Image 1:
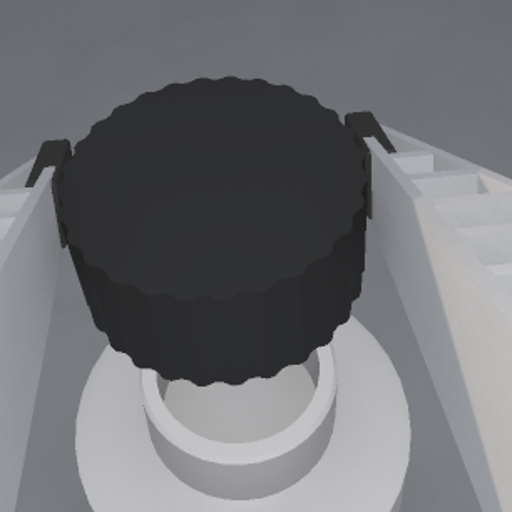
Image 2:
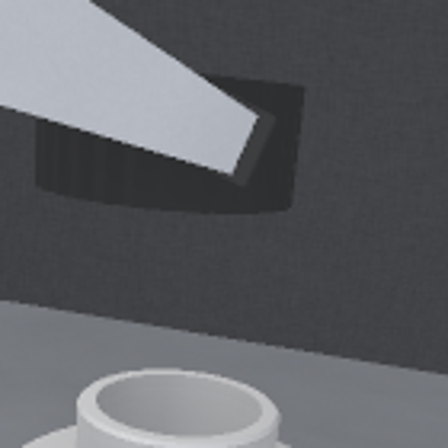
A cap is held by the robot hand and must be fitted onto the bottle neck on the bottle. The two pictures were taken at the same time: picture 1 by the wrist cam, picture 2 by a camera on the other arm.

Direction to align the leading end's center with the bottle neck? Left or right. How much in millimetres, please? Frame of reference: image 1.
1 mm right

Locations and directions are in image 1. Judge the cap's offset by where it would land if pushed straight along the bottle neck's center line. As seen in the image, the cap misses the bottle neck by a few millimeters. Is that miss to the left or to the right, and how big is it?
To the left, 1 mm

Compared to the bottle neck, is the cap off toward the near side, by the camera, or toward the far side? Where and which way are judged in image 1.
Toward the near side, 6 mm.

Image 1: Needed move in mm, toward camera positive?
-6 mm

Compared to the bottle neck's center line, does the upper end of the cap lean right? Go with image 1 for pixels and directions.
no

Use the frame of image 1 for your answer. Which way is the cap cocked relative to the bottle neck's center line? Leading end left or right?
right
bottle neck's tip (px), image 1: (237, 365)
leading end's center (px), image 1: (222, 259)
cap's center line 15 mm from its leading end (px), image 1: (214, 202)
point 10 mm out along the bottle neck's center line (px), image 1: (235, 338)
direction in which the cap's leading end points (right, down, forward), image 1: [0.09, 0.76, 0.65]
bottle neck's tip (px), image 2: (179, 402)
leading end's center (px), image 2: (165, 193)
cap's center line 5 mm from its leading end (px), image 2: (166, 167)
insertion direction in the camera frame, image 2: [-0.10, 0.91, 0.40]
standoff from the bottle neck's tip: 43 mm
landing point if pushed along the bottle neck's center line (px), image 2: (151, 399)
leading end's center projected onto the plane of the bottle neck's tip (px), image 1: (234, 390)

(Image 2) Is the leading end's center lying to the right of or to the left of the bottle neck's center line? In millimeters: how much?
6 mm left
